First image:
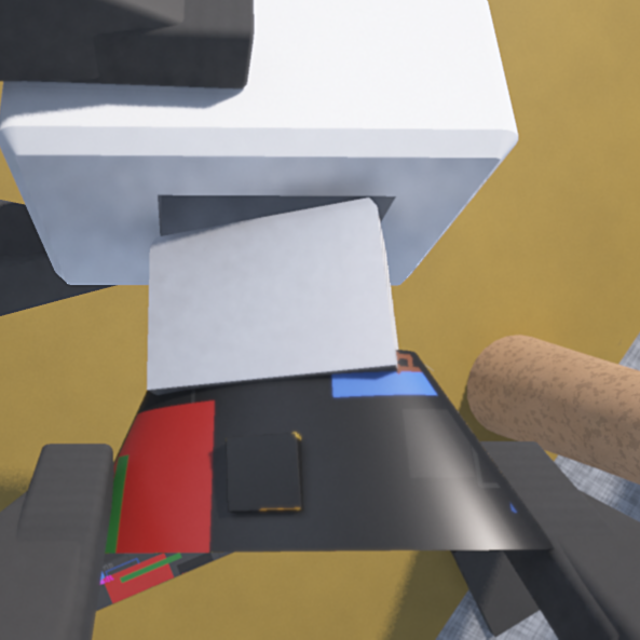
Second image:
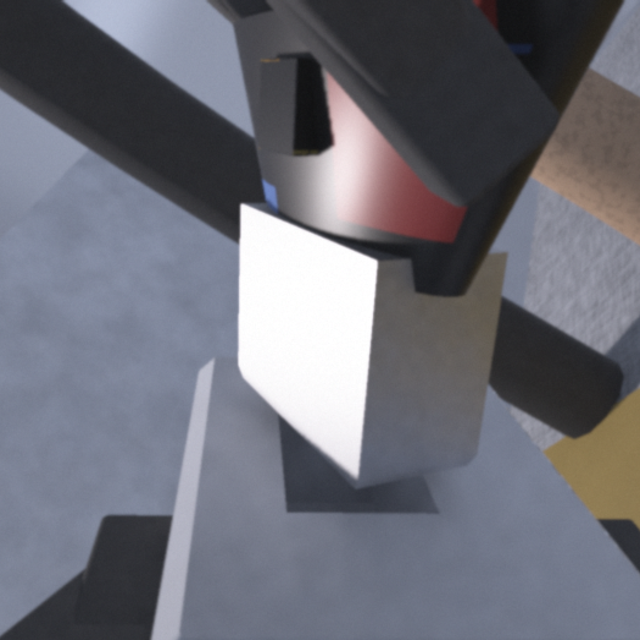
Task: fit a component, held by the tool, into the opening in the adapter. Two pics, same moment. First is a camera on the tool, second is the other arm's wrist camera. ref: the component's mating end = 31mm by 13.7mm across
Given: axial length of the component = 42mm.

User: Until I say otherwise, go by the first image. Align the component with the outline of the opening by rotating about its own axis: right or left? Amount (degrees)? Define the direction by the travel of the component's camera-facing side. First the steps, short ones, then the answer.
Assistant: Across its leading end, its midline runs from [173, 256] to [374, 221]
Matched to the opening, that would run from [165, 239] to [370, 239]
So it's rolled about 22° left
Answer: right, 22 degrees
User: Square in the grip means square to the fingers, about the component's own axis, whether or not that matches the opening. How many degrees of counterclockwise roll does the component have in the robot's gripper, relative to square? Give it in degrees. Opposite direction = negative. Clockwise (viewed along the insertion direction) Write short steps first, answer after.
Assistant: Across its leading end, its midline runs from [173, 256] to [374, 221]
Square in the fingers, that would run from [165, 239] to [370, 239]
So it's rolled about 22° counterclockwise
Answer: 22
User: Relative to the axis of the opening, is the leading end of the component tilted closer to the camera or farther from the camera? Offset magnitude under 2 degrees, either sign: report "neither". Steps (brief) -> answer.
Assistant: Leading end at [268, 239]
30 mm back along its center line: [280, 451]
If it were straight, that would be at [280, 451]
The difference has a component of 0.3 px farther from the camera
At about 1.23 px/mm, that's 0.3 / 1.23 = 0.2 mm
Its rear end leans asin(0.2 / 30) = 0° that way
Answer: neither
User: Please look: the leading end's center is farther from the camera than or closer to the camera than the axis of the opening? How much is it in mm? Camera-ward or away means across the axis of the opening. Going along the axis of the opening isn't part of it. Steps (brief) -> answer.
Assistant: The first image: leading end at [268, 239], opening at [270, 223]
The second image: leading end at [341, 416], opening at [343, 437]
Let g be the gap along the axis, d the offset away from the first image's camera, and s the offset to the right in the first image
s ≈ -0.3 mm
In the first image it looks 2.3 mm out along the axis: 0.87 g + 0.49 d = 2.3
In the second image it looks -0.3 mm across the axis (right is positive): 0.95 d - 0.3 s = -0.3
Solving: g = 2.9 mm, d = -0.4 mm
Answer: closer, 0.4 mm
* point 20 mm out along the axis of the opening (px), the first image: [277, 354]
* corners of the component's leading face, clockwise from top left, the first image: [156, 237], [369, 197], [379, 241], [189, 272]
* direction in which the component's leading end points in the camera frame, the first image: [-0.01, -0.94, 0.35]
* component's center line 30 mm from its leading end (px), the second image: [361, 145]
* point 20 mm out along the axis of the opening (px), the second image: [354, 270]
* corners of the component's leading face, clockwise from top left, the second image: [243, 377], [332, 365], [467, 465], [355, 489]
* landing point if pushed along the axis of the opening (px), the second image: [340, 438]
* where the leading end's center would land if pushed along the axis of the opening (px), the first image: [267, 221]
